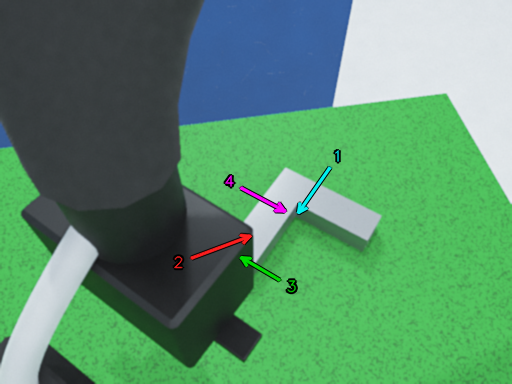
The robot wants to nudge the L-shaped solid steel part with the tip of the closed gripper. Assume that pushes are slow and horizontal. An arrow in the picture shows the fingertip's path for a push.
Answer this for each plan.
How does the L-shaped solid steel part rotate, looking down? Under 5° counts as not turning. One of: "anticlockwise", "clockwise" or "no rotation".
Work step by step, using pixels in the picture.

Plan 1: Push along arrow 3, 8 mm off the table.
Center of mass: (296, 218)
Path: (279, 279) to (241, 257)
Looking along the push, its line passes 59 mm left of the center of mass.
Pushing on the left turns it clockwise.
Answer: clockwise
